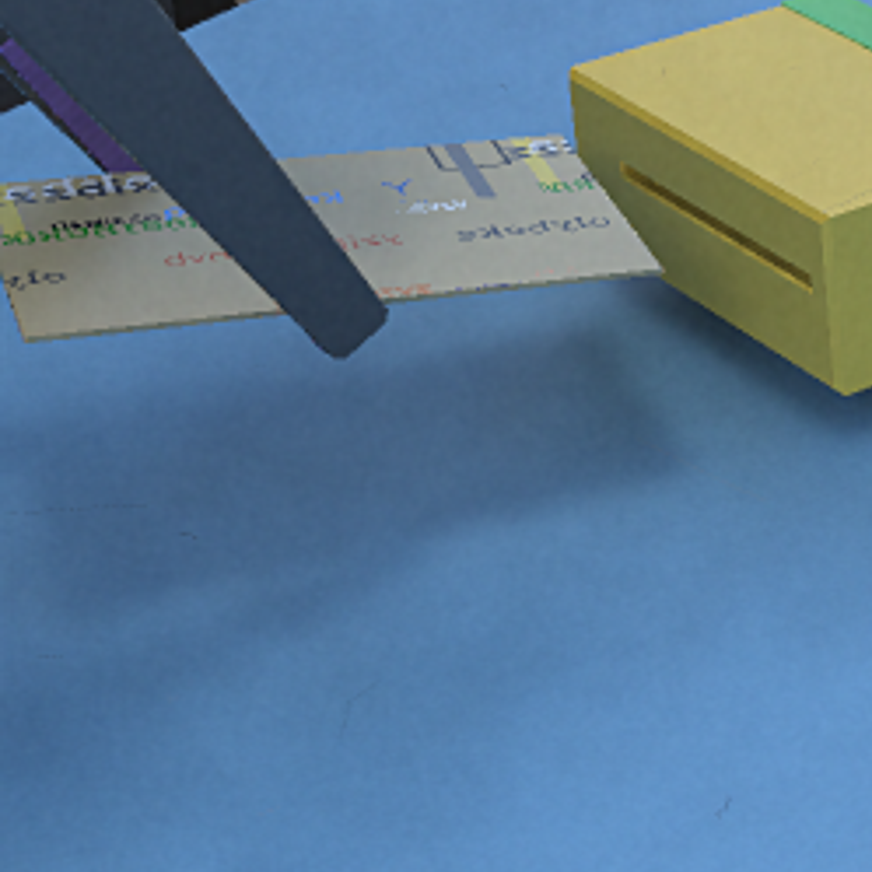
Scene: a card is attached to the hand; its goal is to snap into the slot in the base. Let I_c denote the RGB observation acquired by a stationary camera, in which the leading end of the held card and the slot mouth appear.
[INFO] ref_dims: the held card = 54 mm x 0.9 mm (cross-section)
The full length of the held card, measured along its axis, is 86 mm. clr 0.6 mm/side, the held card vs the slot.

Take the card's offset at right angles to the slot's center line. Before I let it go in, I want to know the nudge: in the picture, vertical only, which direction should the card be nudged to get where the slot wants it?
Down
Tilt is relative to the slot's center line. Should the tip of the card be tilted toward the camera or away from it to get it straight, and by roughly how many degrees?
Away from the camera, 9°
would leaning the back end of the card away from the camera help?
no
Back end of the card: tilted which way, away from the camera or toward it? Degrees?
Away from the camera, 9°
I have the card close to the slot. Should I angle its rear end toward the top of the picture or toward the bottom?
Bottom
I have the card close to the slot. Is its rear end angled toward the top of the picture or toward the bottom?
Top
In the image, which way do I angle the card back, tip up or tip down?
Tip up
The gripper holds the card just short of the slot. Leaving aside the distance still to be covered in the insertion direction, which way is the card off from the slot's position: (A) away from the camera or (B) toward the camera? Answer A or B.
B
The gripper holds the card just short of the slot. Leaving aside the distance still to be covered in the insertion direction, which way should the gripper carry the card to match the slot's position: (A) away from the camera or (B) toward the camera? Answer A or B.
A
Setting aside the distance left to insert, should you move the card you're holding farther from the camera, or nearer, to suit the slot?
Farther
